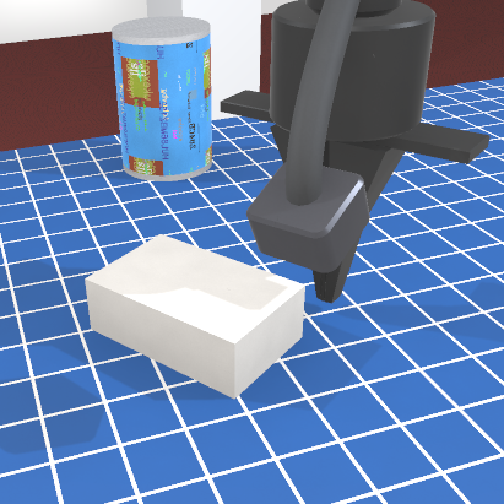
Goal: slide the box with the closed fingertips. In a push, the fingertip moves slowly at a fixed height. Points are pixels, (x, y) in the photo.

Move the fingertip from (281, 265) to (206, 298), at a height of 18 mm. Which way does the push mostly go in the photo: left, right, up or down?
left

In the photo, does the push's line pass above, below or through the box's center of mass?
Through it

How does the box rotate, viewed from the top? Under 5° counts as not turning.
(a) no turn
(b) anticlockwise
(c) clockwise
a
